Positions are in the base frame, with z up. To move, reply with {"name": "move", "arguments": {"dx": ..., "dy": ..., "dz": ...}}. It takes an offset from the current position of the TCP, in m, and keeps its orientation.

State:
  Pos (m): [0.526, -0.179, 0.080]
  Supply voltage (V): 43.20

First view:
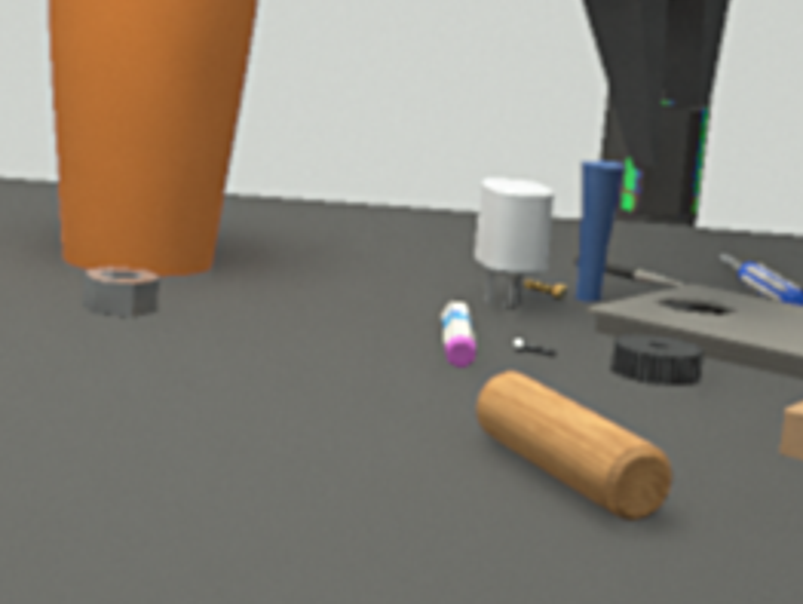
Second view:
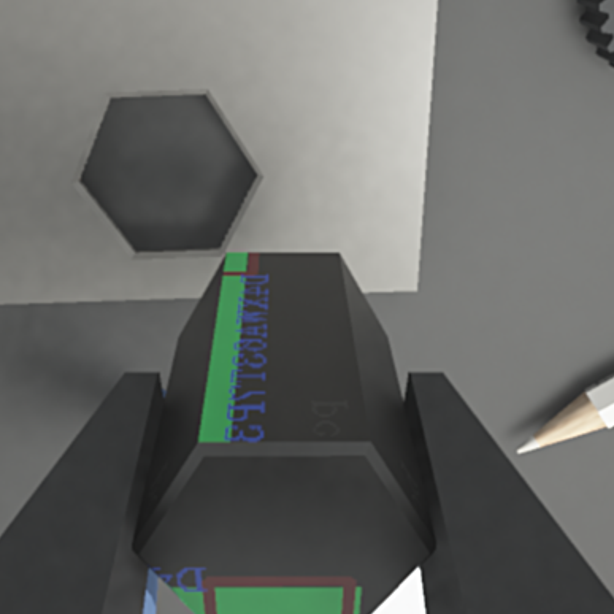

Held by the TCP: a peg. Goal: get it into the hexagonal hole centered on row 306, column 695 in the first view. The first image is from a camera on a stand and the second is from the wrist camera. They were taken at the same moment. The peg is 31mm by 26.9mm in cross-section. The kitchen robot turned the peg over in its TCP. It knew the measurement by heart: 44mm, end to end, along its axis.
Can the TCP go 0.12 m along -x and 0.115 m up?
{"name": "move", "arguments": {"dx": -0.120, "dy": 0.000, "dz": 0.115}}
